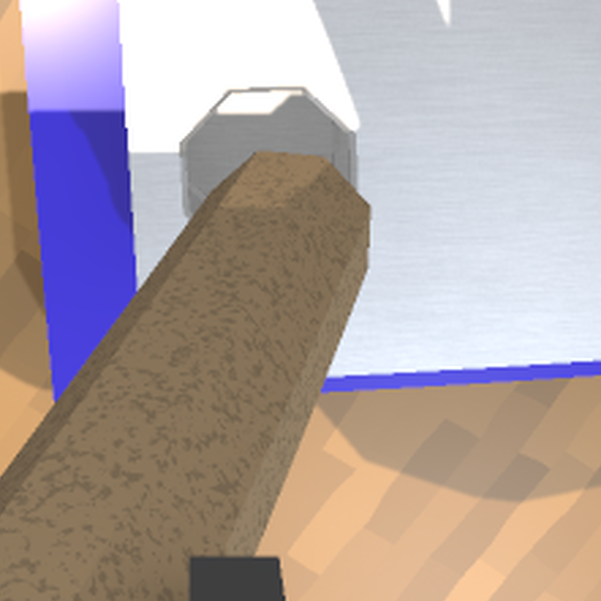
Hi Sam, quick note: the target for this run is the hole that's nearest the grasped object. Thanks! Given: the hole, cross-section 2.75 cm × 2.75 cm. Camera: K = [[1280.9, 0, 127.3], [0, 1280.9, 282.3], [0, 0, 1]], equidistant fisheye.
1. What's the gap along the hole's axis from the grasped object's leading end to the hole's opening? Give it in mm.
Can't tell exactly when looking along the axis: probably 13 to 36 mm. A side view would settle it.
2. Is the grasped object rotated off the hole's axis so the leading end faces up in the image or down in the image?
up
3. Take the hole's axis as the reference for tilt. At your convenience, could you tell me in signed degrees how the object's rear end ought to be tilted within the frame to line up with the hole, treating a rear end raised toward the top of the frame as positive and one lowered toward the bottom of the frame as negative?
+9°
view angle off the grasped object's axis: 26°
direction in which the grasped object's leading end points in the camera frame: [0.32, -0.42, 0.85]
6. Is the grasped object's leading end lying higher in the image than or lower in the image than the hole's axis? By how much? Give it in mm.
4.3 mm lower
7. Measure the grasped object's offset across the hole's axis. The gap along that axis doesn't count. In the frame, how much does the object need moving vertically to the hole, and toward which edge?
4.3 mm, toward the top edge
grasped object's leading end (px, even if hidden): (290,227)
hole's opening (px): (269,174)
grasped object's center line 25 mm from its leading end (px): (252,298)
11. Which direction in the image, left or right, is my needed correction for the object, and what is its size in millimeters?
Left, 2.0 mm
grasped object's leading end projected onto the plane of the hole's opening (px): (281,199)
